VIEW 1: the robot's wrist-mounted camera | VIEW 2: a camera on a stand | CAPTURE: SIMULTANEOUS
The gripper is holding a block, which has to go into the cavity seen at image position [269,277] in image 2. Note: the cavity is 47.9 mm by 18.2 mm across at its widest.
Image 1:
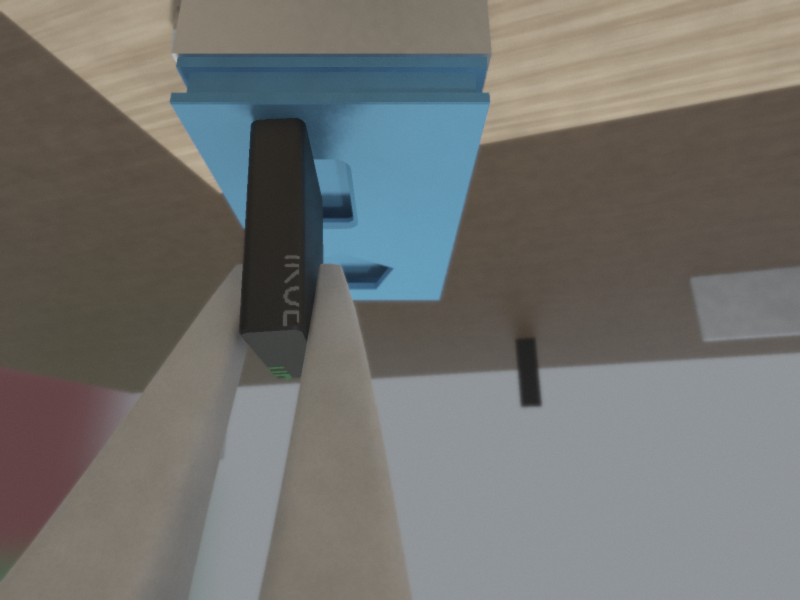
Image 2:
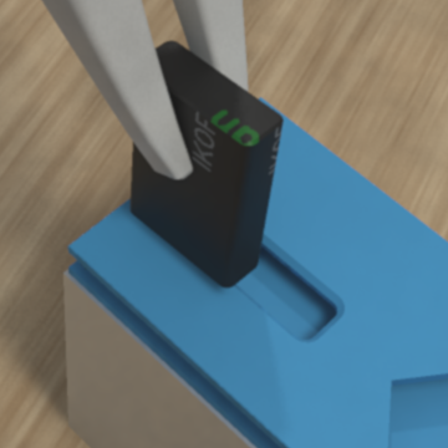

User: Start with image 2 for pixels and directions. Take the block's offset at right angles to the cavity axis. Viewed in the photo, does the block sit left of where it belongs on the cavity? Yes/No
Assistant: Yes

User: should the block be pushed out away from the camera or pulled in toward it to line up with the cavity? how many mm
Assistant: pulled in toward the camera, 8 mm

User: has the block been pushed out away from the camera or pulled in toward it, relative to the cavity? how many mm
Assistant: pushed out away from the camera, 8 mm

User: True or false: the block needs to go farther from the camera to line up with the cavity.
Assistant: False

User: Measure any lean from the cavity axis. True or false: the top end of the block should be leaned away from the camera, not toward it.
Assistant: False

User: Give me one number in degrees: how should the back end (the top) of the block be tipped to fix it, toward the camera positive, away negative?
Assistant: +5°
